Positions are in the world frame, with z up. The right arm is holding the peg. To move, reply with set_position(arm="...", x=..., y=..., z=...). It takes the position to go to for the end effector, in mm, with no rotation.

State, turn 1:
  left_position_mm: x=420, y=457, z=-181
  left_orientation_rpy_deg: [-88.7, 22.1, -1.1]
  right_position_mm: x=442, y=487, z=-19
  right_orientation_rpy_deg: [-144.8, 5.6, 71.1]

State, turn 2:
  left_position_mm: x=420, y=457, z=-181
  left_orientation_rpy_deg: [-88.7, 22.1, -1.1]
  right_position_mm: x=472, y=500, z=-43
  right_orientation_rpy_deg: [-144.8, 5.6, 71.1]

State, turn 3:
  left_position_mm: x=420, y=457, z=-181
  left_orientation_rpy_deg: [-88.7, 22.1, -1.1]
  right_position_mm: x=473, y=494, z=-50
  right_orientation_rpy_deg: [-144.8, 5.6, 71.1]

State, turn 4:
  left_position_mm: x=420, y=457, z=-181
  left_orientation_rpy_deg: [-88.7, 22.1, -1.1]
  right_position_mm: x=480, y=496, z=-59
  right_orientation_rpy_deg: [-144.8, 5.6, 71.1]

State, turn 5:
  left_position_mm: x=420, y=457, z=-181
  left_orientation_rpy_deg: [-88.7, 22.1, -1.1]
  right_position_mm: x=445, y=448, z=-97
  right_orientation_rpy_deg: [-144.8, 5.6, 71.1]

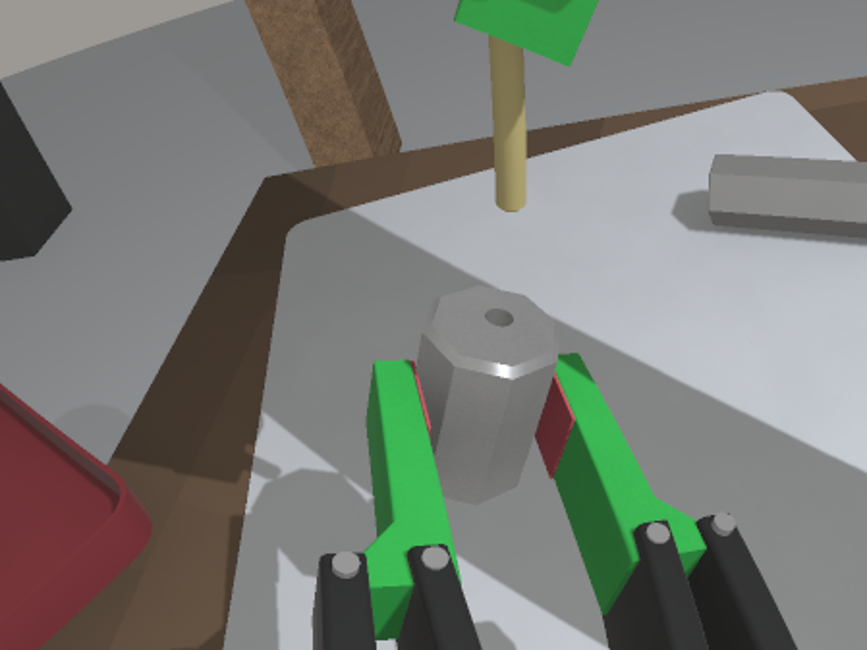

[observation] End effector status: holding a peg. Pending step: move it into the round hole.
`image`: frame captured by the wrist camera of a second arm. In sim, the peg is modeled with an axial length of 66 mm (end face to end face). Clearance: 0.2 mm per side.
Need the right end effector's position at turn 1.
x=442, y=487, z=-19

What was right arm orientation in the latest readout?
[-144.8, 5.6, 71.1]
